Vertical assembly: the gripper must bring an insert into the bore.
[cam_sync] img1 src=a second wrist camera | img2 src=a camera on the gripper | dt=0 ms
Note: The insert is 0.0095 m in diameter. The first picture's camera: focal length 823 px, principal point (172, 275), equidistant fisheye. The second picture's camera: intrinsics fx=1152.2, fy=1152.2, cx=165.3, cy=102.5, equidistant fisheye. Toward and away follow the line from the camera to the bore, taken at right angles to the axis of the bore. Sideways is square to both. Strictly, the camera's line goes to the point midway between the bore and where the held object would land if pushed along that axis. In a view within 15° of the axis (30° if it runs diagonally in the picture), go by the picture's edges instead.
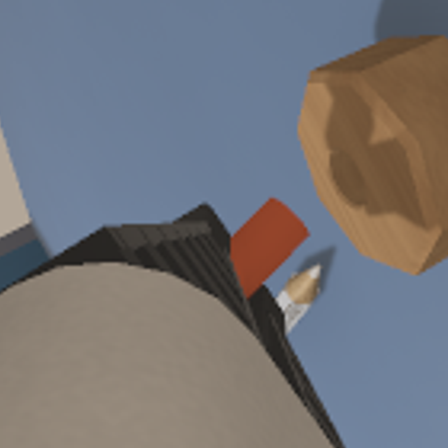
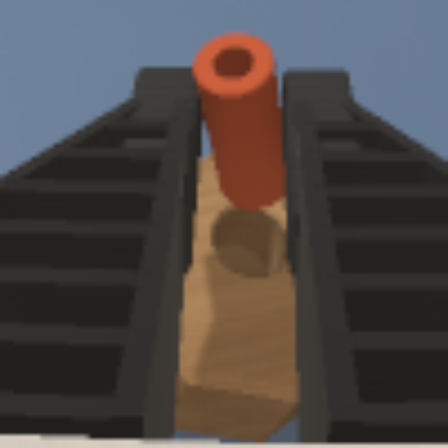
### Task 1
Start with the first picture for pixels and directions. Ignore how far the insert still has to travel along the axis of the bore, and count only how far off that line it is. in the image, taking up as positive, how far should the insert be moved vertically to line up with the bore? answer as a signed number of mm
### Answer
+1.5 mm

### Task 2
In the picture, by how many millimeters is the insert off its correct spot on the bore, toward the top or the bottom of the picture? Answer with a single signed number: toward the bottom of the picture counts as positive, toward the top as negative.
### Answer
+1.5 mm

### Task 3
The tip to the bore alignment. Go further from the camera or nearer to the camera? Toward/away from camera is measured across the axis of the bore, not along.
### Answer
nearer

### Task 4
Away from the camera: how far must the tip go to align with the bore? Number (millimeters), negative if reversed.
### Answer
-3.4

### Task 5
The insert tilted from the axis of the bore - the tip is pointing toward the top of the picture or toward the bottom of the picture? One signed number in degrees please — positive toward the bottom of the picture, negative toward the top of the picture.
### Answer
-18

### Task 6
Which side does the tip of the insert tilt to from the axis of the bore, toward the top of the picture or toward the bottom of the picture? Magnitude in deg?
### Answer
up, 18°

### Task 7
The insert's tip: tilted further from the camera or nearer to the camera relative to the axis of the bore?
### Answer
nearer
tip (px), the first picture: (289, 216)
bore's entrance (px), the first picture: (345, 178)
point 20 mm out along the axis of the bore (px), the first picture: (249, 226)
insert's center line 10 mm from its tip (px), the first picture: (249, 257)
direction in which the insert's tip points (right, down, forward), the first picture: [0.70, -0.71, 0.06]
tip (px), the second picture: (254, 179)
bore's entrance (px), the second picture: (251, 239)
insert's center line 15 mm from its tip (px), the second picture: (242, 111)
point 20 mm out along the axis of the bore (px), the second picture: (291, 167)
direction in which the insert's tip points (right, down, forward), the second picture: [0.16, 0.61, 0.77]
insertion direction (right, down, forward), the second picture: [-0.18, 0.55, 0.81]
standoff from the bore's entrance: 11.4 mm
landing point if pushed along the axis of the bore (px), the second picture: (234, 219)
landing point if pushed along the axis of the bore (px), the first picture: (341, 190)
